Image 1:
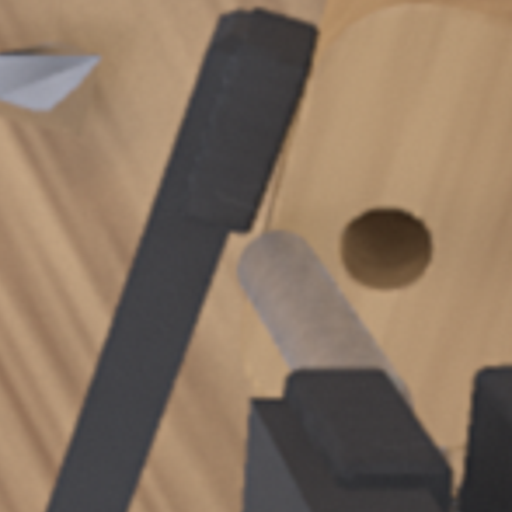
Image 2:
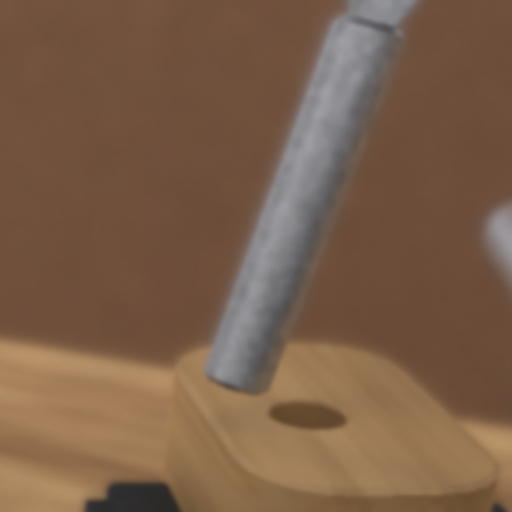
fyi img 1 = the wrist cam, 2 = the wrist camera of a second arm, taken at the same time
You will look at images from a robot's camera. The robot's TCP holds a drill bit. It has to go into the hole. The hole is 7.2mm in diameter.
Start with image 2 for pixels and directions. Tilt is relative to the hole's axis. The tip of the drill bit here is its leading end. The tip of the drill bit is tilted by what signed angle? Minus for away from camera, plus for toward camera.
+9.9°
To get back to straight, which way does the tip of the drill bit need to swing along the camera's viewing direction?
Away from the camera
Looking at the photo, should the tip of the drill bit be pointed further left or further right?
It should be pointed further right.
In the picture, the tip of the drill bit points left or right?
left
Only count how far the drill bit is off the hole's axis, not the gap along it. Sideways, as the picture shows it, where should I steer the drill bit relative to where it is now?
Further right
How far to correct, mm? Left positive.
-6.9 mm
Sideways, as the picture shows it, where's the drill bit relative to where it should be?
Too far left
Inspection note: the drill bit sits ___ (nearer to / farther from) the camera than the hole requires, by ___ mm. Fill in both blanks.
Nearer to, 4.7 mm
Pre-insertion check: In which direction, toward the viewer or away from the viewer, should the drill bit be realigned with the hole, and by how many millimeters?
Away from the viewer, 4.7 mm
